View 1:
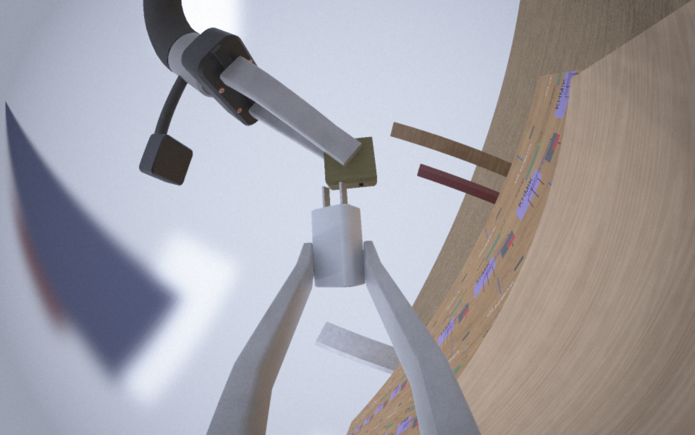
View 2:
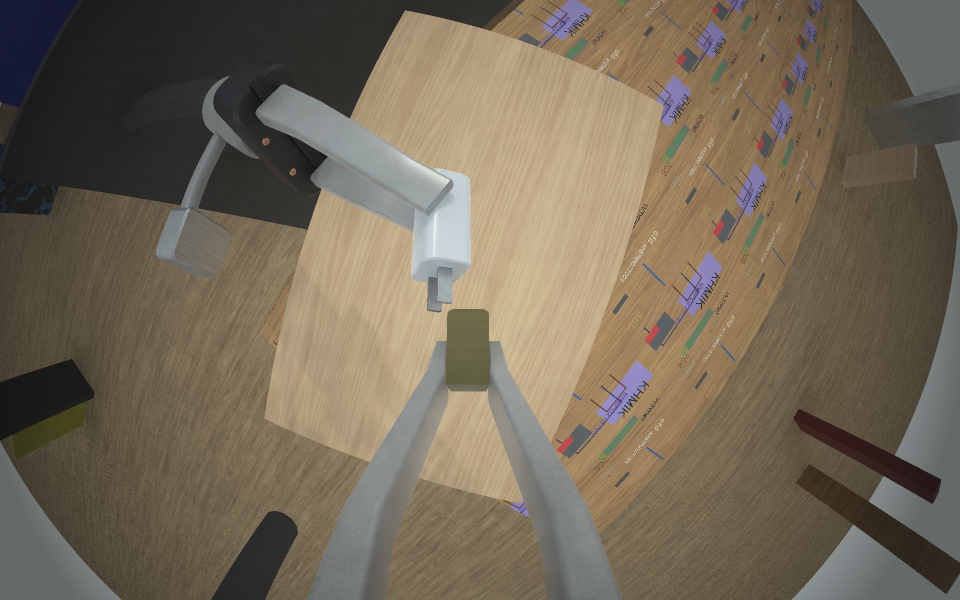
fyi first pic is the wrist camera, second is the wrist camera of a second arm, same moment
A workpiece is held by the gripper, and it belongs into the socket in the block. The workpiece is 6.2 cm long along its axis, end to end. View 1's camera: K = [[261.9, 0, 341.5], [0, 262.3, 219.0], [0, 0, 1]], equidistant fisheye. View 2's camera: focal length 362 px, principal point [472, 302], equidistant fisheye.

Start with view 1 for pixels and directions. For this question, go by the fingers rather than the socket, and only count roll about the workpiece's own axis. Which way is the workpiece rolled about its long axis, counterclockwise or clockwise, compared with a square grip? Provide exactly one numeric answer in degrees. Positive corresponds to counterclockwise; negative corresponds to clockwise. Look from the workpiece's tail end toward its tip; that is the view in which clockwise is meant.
+31
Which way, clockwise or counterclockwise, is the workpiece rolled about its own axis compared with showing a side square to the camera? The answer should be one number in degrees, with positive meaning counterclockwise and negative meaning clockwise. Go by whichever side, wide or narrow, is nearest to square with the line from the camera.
+32
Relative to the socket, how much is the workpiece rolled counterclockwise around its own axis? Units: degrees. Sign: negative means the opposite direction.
+24
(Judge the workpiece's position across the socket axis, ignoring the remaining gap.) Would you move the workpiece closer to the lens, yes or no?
No
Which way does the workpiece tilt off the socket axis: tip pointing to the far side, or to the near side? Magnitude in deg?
1 degree to the far side
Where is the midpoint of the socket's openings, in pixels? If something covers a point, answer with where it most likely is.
[351, 185]
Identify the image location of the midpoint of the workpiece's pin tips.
[334, 184]
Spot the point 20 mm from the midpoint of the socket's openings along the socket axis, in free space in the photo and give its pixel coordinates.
[354, 215]
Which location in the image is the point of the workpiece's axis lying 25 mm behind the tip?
[336, 224]
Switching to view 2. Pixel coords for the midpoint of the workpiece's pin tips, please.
[439, 307]
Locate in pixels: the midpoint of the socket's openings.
[468, 318]
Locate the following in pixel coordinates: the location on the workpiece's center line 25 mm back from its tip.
[440, 253]
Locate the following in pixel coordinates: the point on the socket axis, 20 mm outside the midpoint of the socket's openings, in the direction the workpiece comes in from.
[468, 276]
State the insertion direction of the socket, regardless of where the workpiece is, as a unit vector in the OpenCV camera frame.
[0.00, 0.95, -0.32]
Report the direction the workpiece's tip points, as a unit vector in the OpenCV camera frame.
[0.01, 0.95, -0.31]
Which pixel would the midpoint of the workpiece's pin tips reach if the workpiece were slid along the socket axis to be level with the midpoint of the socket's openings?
[439, 311]
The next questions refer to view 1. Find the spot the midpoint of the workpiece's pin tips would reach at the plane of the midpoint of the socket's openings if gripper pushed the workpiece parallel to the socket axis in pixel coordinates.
[333, 182]
